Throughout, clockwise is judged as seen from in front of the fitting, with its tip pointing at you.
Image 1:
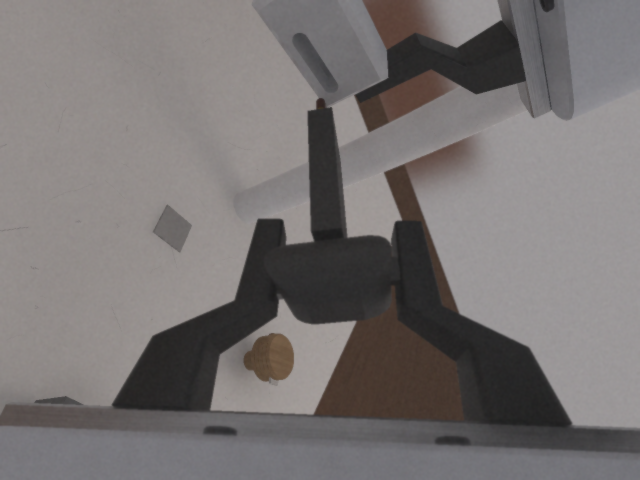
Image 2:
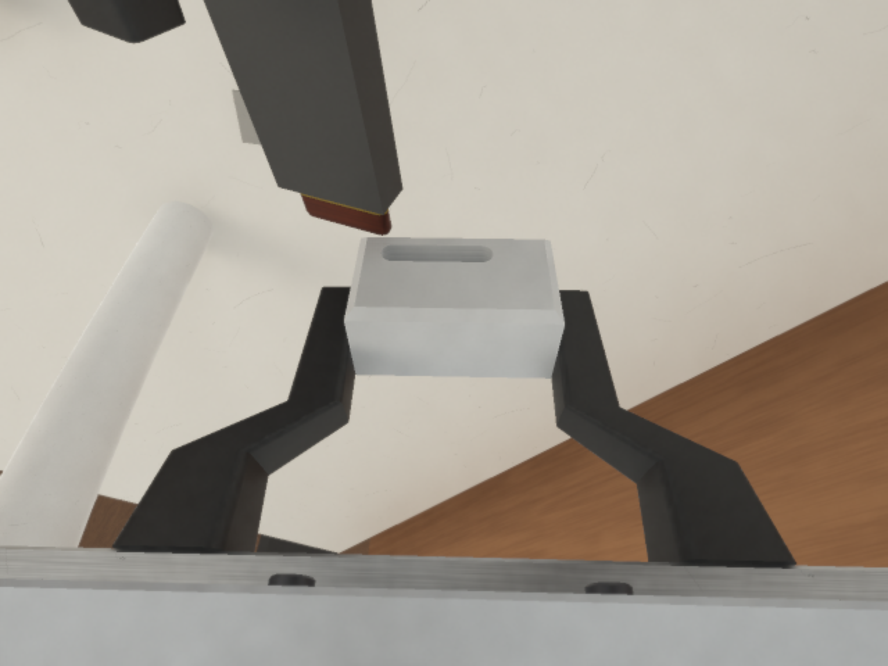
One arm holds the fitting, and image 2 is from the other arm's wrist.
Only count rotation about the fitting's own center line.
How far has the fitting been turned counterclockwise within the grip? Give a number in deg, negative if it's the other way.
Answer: -7
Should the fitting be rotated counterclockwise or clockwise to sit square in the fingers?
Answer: counterclockwise
